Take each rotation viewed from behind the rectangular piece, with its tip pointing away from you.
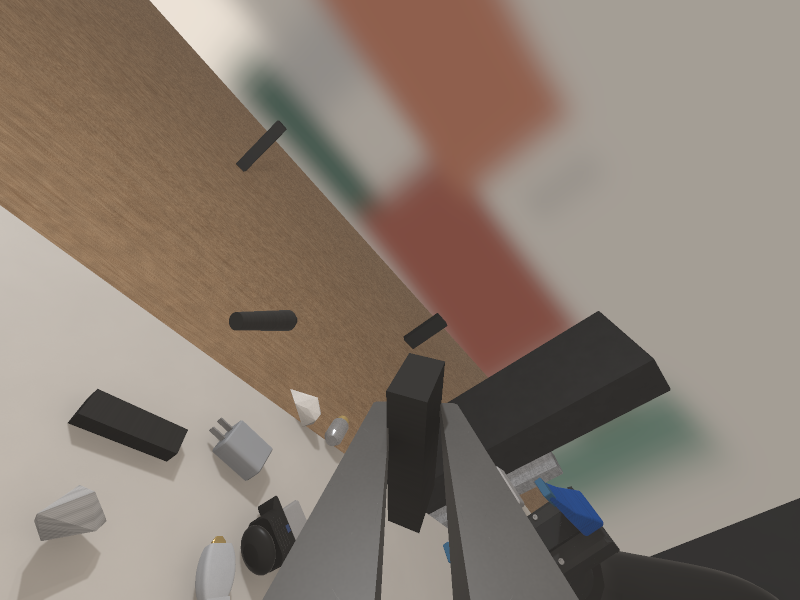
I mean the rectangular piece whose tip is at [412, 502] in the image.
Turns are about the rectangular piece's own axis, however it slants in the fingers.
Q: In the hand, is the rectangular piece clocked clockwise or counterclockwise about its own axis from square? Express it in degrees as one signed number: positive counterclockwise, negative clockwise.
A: -20

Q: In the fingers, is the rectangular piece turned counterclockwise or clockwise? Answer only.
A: clockwise
